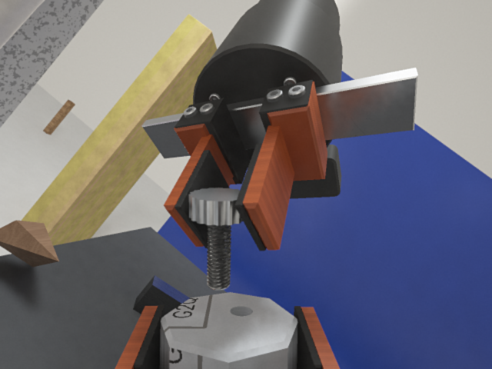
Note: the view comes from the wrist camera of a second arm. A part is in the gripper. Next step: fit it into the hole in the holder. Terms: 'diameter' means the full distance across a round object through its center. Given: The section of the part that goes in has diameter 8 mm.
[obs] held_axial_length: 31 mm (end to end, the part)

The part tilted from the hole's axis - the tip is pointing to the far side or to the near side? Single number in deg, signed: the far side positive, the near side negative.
11

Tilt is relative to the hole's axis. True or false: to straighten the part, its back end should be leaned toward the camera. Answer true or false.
false

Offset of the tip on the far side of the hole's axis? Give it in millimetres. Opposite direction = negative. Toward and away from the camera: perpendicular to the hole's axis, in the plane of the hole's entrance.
-10.2

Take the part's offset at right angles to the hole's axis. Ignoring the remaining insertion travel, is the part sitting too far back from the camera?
No.
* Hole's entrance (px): (241, 311)
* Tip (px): (218, 284)
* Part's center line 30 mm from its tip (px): (219, 197)
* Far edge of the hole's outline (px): (241, 306)
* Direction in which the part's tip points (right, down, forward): [-0.03, 0.98, 0.20]
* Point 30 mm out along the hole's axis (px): (242, 230)
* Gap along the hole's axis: 13.3 mm
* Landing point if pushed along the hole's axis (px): (217, 323)
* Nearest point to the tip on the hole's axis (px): (242, 275)
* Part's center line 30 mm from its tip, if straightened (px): (220, 195)
